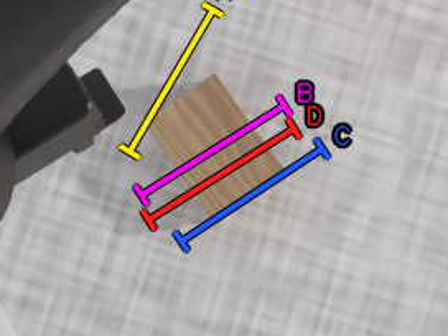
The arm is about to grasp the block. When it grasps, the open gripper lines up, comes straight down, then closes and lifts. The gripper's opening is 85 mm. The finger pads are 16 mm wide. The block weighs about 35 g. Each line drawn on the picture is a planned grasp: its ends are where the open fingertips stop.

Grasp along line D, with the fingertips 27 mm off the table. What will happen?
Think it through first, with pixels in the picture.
Open fingertips: [148, 220] and [293, 128]
Way in: clear.
Between the pads: nothing. They close 5 mm short of it.
Answer: The fingers miss it, and close on air.
